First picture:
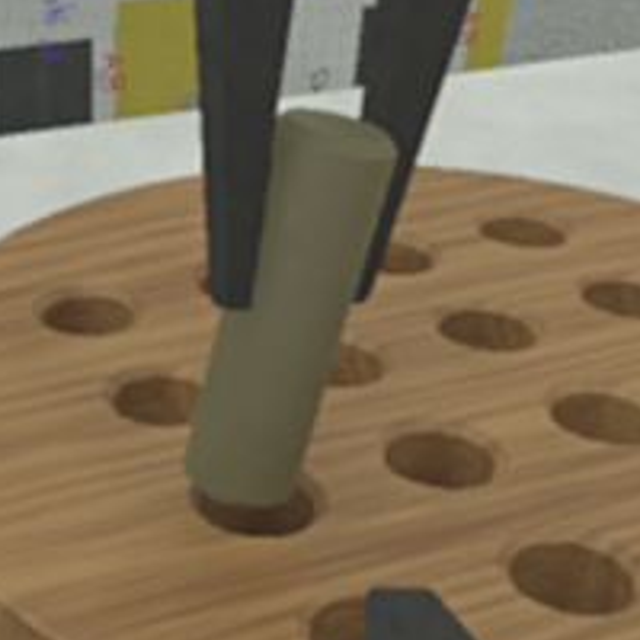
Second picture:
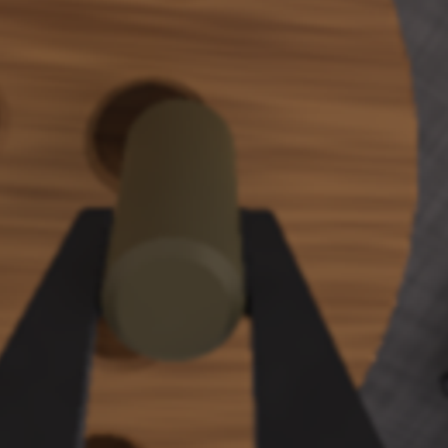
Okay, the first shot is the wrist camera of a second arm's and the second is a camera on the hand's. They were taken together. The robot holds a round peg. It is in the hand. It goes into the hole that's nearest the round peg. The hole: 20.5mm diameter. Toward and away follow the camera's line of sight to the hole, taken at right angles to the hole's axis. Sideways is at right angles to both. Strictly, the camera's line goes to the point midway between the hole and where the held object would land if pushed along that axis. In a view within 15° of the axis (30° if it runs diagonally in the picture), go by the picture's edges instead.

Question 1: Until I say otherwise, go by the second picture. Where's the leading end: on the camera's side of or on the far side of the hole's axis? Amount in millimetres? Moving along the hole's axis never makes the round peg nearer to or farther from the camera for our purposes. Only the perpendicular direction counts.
far side, 2.4 mm
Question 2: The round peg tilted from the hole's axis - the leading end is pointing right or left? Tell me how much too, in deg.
right, 11°
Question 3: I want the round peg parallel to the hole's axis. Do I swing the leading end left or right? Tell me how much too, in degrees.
left, 11°
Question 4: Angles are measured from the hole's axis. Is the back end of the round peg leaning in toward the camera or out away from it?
toward
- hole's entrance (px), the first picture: [258, 496]
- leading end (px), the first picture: [235, 485]
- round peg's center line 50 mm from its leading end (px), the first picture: [314, 202]
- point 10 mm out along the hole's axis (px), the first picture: [263, 448]
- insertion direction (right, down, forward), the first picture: [-0.01, 0.79, 0.62]
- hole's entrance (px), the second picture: [149, 139]
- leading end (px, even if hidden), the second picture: [180, 146]
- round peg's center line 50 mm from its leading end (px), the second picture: [174, 269]
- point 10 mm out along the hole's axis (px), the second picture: [159, 159]
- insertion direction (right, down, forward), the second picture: [-0.17, -0.24, 0.96]
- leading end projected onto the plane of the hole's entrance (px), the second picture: [176, 138]
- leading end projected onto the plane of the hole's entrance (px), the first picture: [234, 504]
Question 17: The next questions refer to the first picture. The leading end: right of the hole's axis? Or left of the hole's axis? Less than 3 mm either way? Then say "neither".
left
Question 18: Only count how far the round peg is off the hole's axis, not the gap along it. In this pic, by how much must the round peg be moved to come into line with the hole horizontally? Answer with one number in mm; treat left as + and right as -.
-4.0 mm
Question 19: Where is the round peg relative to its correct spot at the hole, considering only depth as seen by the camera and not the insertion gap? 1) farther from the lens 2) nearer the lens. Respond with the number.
2
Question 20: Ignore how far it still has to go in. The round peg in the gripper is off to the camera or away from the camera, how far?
To the camera, 3.0 mm.
